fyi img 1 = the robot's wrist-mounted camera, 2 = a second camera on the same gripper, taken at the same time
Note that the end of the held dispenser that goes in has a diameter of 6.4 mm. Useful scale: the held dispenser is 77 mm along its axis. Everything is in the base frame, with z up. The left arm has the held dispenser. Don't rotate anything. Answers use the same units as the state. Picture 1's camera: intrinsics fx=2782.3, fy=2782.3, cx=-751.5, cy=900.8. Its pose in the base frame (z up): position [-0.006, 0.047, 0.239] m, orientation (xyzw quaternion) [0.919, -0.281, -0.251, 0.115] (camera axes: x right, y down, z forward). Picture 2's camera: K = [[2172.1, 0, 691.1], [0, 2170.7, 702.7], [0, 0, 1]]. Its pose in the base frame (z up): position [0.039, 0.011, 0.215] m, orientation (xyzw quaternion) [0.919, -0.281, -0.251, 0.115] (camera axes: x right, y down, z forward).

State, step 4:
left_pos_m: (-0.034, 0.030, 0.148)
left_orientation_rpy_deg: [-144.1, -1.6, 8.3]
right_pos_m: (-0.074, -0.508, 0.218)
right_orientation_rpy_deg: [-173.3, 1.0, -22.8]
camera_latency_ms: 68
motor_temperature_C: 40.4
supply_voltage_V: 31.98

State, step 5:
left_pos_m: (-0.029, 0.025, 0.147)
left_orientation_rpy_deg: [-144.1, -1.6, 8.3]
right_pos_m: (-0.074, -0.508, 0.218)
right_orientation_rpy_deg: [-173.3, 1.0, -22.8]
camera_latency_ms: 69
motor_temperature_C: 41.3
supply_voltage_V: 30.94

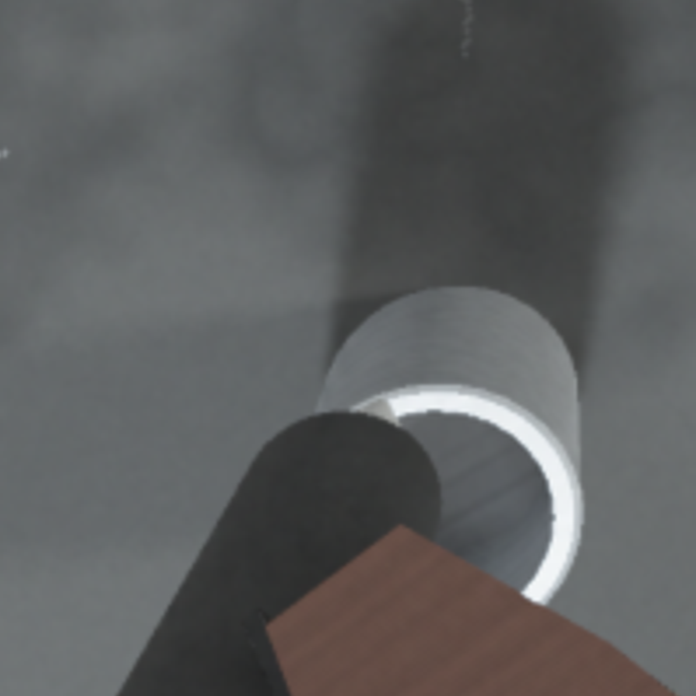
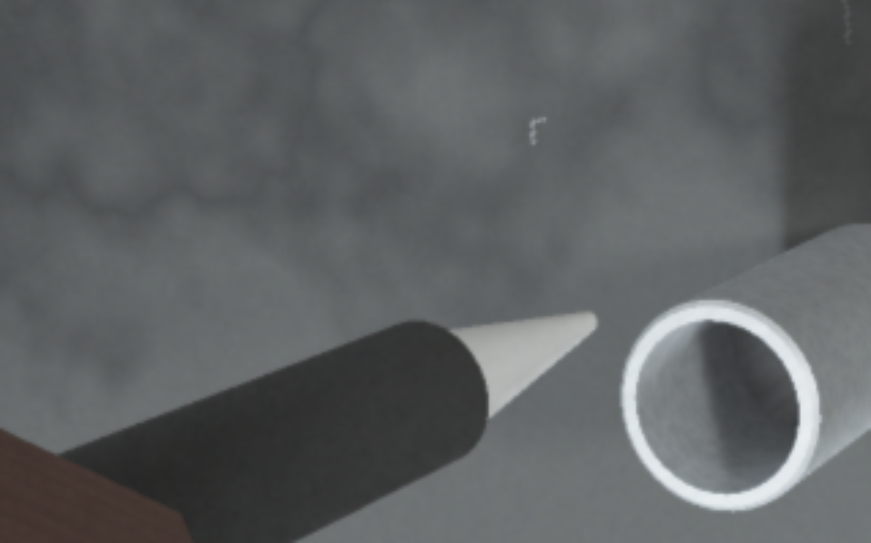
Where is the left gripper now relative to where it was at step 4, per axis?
(0.005, -0.005, -0.001)
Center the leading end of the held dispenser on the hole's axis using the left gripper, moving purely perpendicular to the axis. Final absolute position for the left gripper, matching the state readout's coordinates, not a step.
(-0.032, 0.016, 0.147)
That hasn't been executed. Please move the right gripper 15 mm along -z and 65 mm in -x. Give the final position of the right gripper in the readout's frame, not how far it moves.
(-0.139, -0.508, 0.203)
